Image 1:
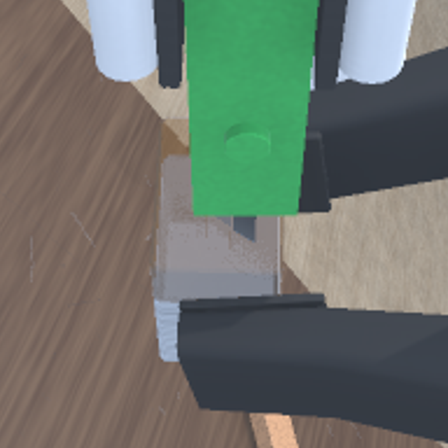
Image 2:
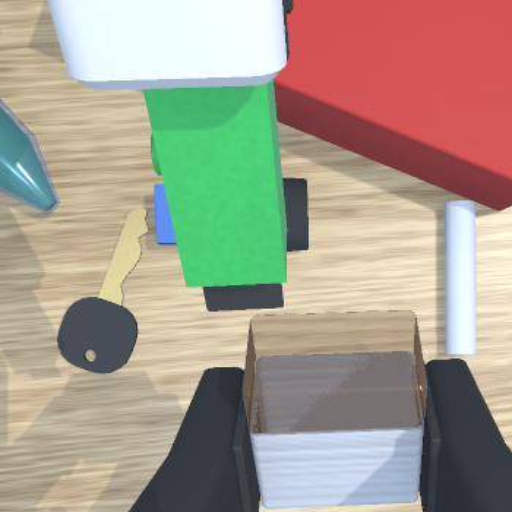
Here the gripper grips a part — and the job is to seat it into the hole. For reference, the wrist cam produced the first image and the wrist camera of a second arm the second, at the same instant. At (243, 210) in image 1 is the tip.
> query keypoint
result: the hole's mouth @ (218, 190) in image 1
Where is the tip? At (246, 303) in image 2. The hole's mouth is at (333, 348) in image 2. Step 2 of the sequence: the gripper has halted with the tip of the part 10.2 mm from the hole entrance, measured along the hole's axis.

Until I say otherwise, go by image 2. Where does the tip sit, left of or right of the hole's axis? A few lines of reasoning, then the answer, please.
Tip at (246, 303), hole at (333, 348)
Gap along the axis ≈ 10.2 mm
Pushed straight in, it lands at (256, 367)
Its miss has a component of 79.4 px left
Scale that way ≈ 7.86 px/mm
Offset = 79.4 / 7.86 = 10.1 mm
Final answer: left
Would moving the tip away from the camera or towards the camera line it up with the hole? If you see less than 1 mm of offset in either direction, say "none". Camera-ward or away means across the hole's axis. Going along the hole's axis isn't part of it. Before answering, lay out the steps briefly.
Image 2: tip at (246, 303), hole at (333, 348)
Image 1: tip at (243, 210), hole at (218, 190)
Let g be the gap along the axis, d the offset away from image 2's camera, and s the offset to the right in image 2
s ≈ -10.1 mm
In image 2 it looks 5.6 mm out along the axis: 0.74 g + 0.67 d + 0.05 s = 5.6
In image 1 it looks 2.7 mm across the axis (right is positive): -1.0 d - 0.05 s = 2.7
Solving: g = 10.2 mm, d = -2.2 mm
Final answer: away
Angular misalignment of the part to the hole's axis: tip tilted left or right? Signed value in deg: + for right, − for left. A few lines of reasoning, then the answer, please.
Tip at (246, 303)
20 mm back along its center line: (222, 142)
If it were straight, that would be at (222, 142)
The difference has a component of 0.0 px right
At about 10.4 px/mm, that's 0.0 / 10.4 = 0.0 mm
Its back end leans asin(0.0 / 20) = 0° that way
Final answer: 0
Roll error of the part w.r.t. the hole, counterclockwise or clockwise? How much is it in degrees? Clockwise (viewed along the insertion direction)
1° counterclockwise
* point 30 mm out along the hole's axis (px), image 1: (217, 9)
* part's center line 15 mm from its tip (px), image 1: (246, 121)
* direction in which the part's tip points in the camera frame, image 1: [0.05, 0.52, 0.85]
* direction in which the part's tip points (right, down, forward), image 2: [0.02, 0.74, 0.67]
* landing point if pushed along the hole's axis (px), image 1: (242, 260)
